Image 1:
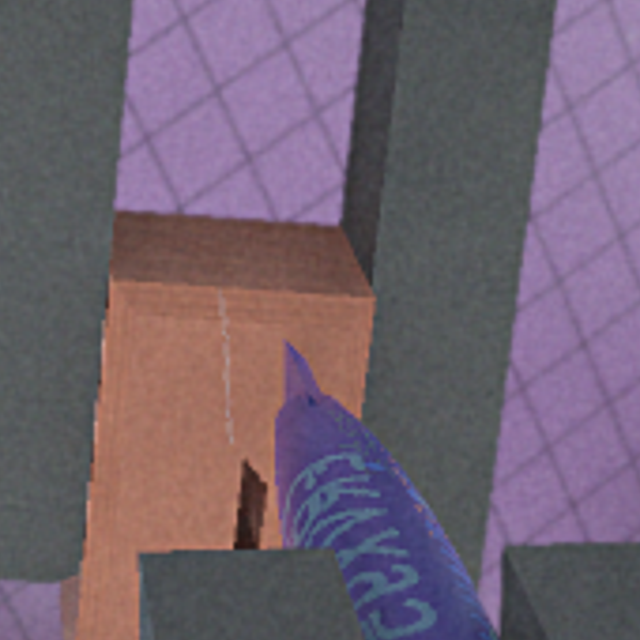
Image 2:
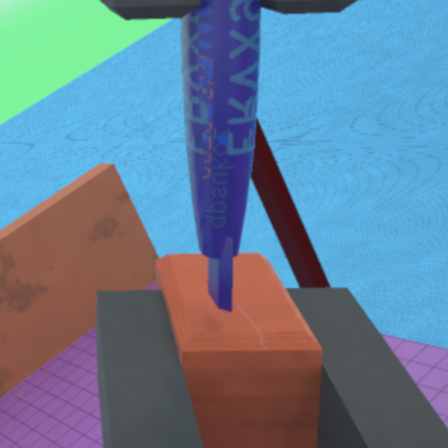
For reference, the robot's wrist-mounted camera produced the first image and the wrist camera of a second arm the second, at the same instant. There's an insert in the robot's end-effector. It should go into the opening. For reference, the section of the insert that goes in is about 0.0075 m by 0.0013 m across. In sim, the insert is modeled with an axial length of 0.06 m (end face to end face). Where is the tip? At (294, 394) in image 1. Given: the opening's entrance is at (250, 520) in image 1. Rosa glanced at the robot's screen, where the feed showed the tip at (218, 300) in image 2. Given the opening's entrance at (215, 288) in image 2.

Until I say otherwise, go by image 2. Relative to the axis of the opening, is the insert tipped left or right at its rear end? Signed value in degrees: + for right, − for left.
-1
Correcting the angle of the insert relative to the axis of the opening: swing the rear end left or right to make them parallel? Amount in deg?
1 degree right
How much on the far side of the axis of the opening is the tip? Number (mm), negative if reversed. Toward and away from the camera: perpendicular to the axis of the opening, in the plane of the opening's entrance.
-10
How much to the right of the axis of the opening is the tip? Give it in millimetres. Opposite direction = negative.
0
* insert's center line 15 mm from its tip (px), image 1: (336, 495)
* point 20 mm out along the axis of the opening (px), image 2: (219, 140)
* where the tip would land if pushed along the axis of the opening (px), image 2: (217, 319)
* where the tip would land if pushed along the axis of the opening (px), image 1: (288, 379)
